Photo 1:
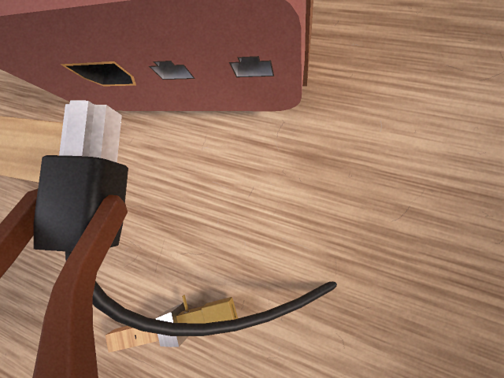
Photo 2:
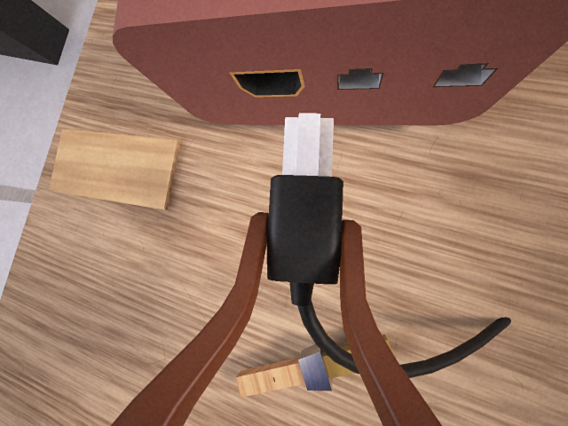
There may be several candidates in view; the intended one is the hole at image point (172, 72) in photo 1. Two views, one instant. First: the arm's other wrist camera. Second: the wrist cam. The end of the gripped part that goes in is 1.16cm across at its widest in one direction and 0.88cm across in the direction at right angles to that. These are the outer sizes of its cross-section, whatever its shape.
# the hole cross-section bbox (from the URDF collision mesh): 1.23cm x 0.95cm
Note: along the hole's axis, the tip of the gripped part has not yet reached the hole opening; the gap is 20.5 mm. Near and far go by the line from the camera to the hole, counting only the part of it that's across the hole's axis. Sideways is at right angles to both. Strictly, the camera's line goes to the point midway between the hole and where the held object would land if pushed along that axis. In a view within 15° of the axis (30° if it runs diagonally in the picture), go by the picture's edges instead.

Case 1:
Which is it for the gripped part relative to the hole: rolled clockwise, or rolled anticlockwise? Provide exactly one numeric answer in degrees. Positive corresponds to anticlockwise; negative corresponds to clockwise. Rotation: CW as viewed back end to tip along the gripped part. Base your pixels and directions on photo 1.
-9
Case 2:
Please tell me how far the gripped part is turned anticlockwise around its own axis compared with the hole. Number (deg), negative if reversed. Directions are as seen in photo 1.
-9
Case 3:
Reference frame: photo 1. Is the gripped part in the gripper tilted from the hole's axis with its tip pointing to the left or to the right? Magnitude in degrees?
2 deg left
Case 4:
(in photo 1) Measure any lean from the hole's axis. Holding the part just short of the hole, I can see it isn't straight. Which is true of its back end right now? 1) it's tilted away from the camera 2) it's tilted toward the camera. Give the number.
2
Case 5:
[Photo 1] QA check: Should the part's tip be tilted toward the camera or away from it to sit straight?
The tip should be tilted 2° toward the camera.
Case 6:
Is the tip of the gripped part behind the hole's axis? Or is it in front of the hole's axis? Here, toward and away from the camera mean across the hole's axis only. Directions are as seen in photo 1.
in front
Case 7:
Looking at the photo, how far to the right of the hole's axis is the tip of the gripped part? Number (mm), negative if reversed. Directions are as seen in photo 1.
-19.6
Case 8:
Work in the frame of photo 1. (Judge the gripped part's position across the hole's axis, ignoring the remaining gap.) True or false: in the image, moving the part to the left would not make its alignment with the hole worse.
False
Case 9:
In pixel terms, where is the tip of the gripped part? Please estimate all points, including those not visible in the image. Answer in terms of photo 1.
(95, 109)
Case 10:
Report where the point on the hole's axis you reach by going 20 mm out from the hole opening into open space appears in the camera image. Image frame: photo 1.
(165, 128)
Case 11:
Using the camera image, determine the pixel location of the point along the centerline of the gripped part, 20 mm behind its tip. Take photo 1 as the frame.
(87, 178)
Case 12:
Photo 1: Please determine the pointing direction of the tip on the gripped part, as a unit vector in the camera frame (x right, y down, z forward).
[0.05, -1.00, 0.08]
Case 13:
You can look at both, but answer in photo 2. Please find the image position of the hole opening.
(359, 81)
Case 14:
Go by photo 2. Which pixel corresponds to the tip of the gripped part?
(308, 123)
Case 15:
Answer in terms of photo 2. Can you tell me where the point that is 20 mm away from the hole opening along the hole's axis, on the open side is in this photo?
(354, 144)
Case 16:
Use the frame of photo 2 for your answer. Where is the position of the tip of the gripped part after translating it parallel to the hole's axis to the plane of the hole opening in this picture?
(315, 46)
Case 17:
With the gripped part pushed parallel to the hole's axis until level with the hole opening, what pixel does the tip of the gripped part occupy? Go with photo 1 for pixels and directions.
(105, 41)
